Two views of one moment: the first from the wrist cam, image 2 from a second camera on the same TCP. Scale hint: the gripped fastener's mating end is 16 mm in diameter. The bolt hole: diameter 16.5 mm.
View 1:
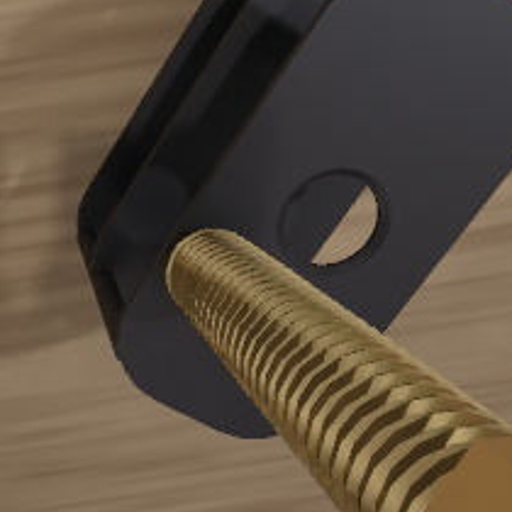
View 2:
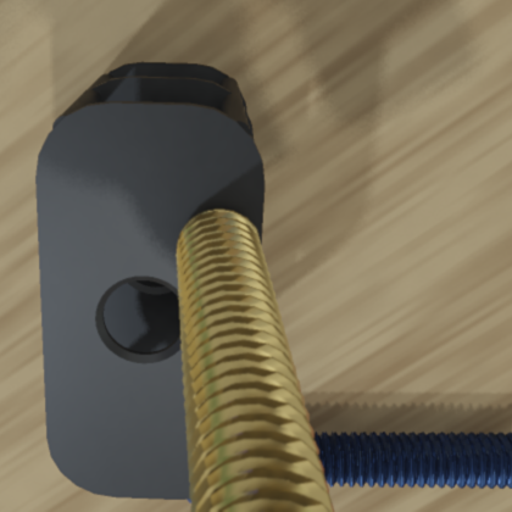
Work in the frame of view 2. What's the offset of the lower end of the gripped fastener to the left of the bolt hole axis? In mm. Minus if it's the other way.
-12.9

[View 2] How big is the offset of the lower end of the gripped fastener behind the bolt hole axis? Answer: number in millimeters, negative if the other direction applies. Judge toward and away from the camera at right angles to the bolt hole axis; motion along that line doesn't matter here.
-17.8

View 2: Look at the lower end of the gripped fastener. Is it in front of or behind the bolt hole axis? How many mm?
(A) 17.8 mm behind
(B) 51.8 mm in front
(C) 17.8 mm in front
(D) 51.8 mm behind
C

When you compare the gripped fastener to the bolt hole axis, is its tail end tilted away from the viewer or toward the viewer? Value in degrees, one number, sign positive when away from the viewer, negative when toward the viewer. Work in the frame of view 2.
6.7

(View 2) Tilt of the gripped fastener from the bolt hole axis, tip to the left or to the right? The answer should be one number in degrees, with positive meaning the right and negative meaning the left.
-4.3

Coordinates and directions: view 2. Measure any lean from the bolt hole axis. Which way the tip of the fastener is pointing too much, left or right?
It points too much to the left.
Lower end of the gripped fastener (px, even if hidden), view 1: (210, 271)
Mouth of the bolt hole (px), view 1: (334, 223)
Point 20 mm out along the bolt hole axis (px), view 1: (388, 269)
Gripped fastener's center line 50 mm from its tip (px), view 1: (332, 387)
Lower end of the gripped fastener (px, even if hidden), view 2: (217, 244)
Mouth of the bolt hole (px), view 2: (143, 320)
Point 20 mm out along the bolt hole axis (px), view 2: (134, 372)
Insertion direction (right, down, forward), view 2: [0.03, -0.32, 0.95]
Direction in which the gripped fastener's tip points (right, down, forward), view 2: [-0.04, -0.43, 0.90]
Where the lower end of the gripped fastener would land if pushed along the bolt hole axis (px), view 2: (217, 242)
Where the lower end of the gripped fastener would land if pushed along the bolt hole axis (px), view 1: (208, 269)

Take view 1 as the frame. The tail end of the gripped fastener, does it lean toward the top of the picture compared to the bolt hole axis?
Yes

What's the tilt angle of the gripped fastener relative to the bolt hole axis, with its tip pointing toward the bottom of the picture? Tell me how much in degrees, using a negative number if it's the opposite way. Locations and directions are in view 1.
7.9
